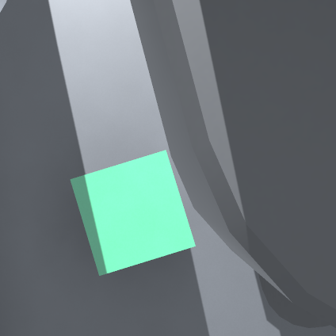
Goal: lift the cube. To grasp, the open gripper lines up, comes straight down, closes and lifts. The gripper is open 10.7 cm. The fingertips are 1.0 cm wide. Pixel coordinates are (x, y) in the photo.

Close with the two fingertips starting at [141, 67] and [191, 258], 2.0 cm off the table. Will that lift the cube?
No.
